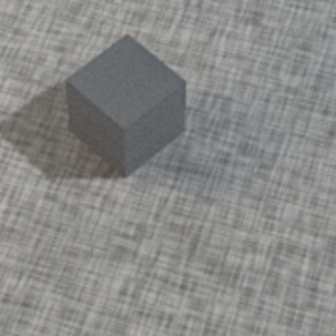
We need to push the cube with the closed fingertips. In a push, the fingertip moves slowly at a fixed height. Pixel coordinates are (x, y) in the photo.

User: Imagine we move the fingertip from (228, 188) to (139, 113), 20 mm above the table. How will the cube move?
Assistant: It slides along with almost no turn.
